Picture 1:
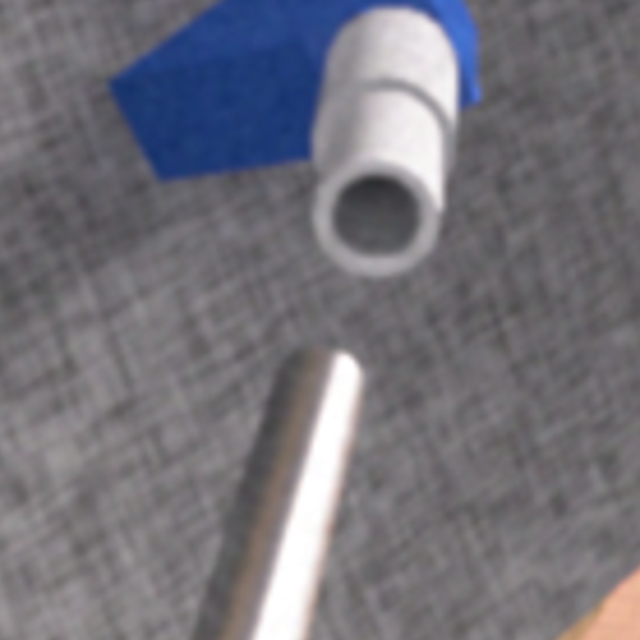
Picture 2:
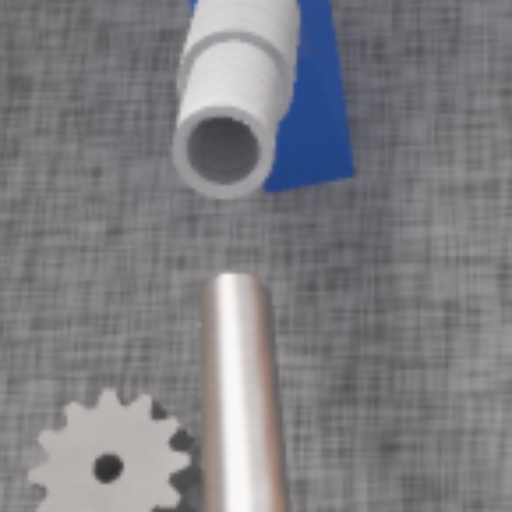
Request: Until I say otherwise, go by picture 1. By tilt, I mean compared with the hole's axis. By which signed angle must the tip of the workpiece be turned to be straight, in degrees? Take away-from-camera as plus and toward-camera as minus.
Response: +7°
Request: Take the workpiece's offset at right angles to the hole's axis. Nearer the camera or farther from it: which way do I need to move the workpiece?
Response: Nearer the camera.
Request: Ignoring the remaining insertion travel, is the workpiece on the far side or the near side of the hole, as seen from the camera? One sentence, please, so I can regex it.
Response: It is on the far side.
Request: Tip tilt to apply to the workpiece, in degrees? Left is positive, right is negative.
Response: +4°
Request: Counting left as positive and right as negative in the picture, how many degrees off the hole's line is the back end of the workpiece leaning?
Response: 4°
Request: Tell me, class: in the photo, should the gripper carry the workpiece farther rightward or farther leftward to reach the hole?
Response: It should carry it farther rightward.
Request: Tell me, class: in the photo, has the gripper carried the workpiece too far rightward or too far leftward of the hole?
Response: It has carried it too far leftward.
